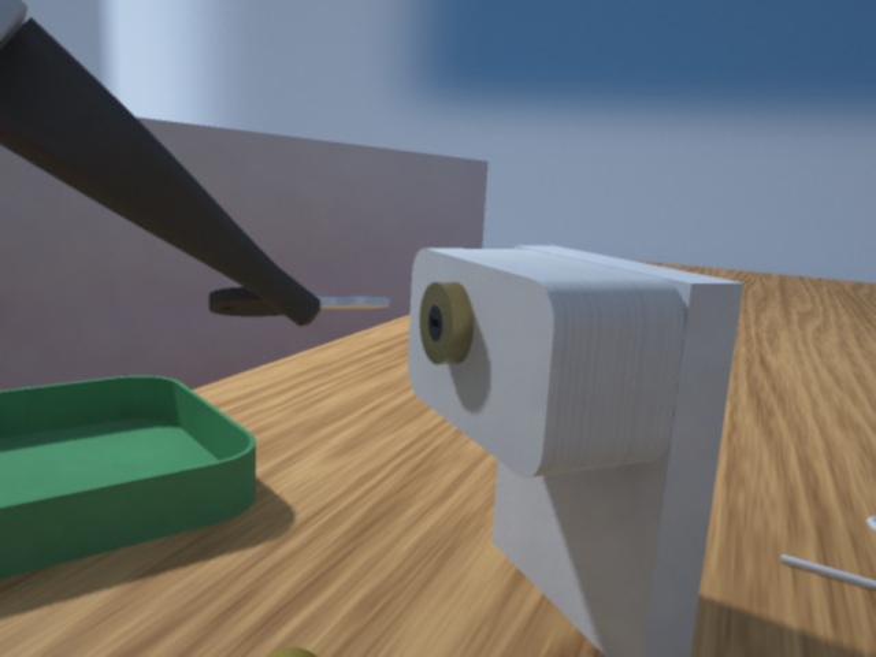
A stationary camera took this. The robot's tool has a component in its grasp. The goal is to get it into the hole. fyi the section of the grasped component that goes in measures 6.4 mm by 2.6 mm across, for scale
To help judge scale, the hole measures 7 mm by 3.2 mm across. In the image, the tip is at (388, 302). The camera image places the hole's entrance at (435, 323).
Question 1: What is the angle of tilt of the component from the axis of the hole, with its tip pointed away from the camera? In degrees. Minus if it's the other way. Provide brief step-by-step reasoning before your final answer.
If it were straight, the component would be seen about 70° from end-on
It's seen about 79° from end-on
Its tail end leans 79 - 70 = 9° further from the camera, so its tip points nearer to the camera
So: -9
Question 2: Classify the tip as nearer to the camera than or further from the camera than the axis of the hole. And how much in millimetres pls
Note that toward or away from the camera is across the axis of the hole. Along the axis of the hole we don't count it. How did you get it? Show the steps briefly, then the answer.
Tip at (388, 302), hole at (435, 323)
Gap along the axis ≈ 21.3 mm
Pushed straight in, it lands at (450, 301)
Its miss has a component of 15.7 px nearer to the camera
Scale that way ≈ 1.23 px/mm
Offset = 15.7 / 1.23 = 12.8 mm
So: nearer, 12.8 mm
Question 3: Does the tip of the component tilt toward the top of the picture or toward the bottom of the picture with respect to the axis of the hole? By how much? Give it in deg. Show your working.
Tip at (388, 302)
50 mm back along its center line: (222, 302)
If it were straight, that would be at (223, 305)
The difference has a component of 3.2 px toward the top of the picture
At about 3.45 px/mm, that's 3.2 / 3.45 = 0.9 mm
Its tail end leans asin(0.9 / 50) = 1° that way, so its tip points toward the bottom of the picture
So: down, 1 deg
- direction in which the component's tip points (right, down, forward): [0.97, -0.01, 0.25]
